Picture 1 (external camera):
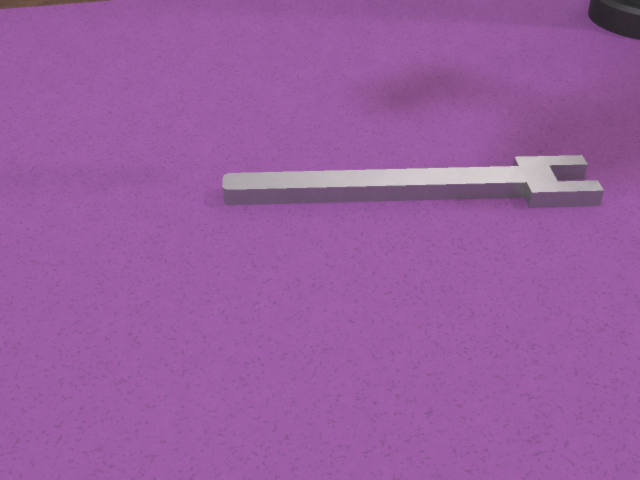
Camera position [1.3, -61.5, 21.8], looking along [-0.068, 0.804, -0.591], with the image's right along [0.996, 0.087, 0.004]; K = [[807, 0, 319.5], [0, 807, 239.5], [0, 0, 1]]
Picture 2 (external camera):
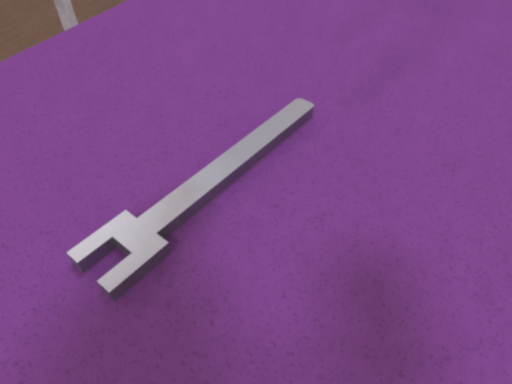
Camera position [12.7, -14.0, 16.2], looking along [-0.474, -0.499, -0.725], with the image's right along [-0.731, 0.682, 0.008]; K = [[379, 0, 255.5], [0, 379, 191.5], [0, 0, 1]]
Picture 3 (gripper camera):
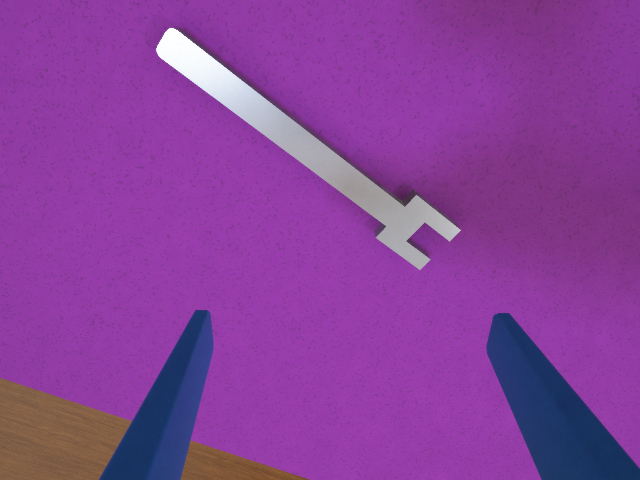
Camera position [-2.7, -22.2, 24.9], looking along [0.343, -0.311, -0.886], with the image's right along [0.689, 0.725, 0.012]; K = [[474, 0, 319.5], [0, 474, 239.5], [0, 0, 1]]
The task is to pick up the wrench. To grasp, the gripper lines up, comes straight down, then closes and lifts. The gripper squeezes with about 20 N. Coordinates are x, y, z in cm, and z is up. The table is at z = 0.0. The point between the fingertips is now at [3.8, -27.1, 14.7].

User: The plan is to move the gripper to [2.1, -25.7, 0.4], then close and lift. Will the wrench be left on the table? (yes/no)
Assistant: yes
